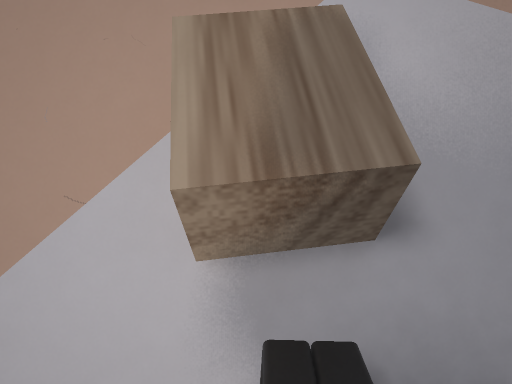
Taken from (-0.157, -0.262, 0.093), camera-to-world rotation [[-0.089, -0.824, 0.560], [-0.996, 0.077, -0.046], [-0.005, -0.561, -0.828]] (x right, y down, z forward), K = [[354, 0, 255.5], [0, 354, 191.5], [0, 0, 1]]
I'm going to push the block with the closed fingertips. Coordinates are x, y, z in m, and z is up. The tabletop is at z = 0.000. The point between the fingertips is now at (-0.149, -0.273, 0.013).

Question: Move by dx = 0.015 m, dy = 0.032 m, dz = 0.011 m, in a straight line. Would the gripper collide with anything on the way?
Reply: No.

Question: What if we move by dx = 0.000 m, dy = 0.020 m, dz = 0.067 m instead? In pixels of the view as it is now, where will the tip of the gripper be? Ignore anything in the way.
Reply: (27, 217)

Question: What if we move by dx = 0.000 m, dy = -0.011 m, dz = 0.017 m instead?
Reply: (387, 354)
